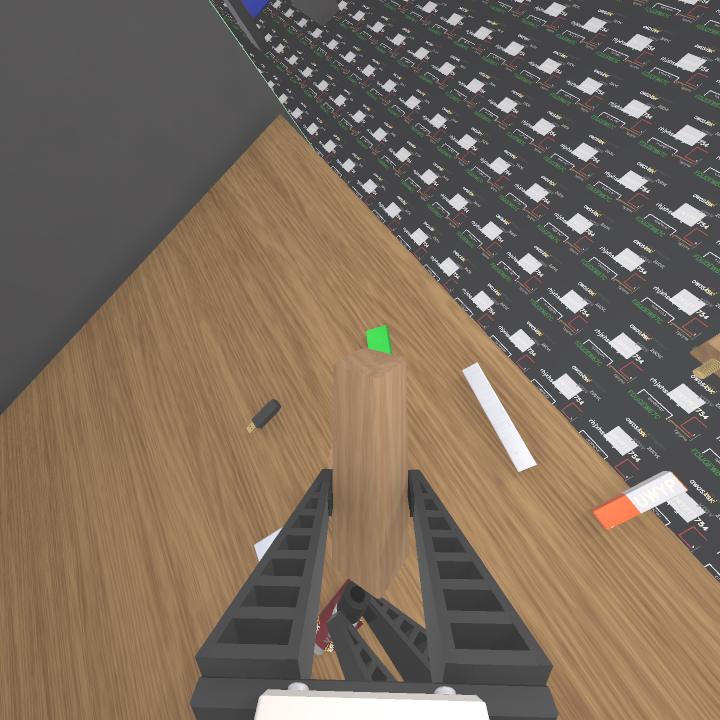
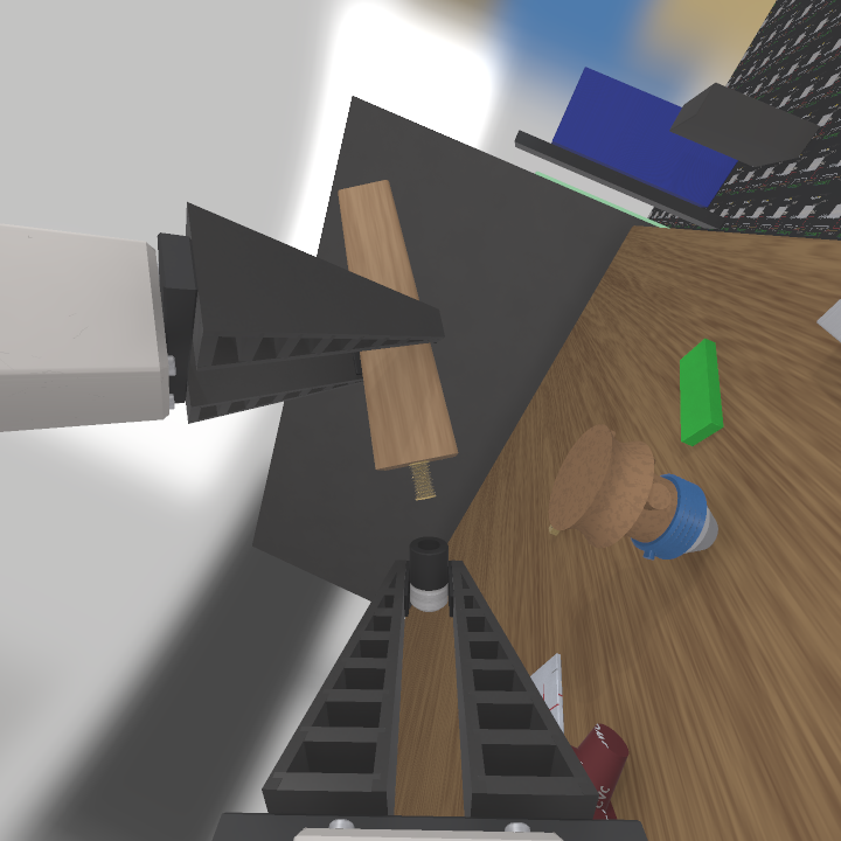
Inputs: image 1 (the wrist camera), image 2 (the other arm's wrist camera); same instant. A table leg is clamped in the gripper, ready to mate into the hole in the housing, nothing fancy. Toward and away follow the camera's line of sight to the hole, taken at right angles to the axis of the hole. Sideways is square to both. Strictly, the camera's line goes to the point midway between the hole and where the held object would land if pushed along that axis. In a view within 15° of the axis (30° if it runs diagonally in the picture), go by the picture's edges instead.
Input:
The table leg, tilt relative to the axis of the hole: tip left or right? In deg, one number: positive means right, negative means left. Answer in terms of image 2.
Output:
11.3
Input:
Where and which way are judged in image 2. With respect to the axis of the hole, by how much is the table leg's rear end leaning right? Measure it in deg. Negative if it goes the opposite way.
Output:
-11.3
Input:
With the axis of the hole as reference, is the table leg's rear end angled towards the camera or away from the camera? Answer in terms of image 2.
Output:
away
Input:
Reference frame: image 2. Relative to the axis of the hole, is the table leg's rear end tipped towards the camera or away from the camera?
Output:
away
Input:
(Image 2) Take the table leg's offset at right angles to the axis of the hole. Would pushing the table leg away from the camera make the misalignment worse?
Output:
No
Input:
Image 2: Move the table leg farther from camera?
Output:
Yes
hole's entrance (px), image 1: (357, 594)
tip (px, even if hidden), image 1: (370, 576)
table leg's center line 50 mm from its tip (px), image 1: (370, 503)
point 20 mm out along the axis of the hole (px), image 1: (370, 571)
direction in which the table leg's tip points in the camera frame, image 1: [0.01, 0.91, 0.41]
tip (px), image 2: (425, 498)
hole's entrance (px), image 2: (428, 544)
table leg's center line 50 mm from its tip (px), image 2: (400, 368)
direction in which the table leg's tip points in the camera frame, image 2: [0.19, 0.97, -0.14]
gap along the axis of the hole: 18.8 mm
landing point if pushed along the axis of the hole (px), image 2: (426, 546)
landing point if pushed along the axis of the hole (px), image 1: (358, 597)
